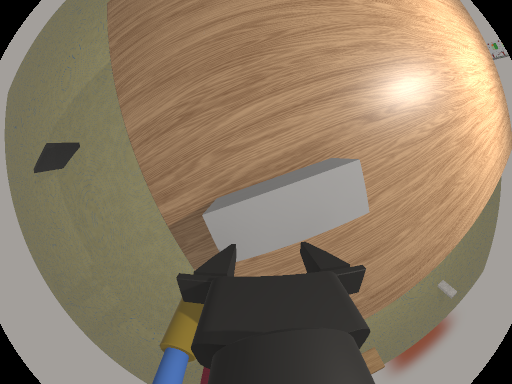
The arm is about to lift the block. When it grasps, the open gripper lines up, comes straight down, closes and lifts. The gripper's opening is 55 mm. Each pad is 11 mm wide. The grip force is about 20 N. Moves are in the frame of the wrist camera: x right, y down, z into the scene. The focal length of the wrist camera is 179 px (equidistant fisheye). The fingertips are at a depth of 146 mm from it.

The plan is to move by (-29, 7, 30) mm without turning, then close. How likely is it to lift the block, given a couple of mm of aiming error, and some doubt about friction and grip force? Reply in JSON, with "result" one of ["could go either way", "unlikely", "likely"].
{"result": "unlikely"}

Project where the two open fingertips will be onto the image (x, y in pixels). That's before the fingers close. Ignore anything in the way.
(211, 246) and (265, 246)

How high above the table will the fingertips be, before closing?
45 mm

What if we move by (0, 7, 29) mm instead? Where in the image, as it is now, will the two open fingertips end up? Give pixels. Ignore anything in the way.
(239, 246) and (293, 245)

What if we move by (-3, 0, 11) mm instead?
(234, 245) and (294, 243)

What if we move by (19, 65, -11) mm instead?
(258, 317) and (317, 311)

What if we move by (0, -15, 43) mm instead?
(240, 223) and (291, 221)

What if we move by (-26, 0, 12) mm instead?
(209, 244) and (269, 244)

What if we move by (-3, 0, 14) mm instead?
(234, 244) and (294, 242)

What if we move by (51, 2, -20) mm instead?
(300, 259) and (362, 251)
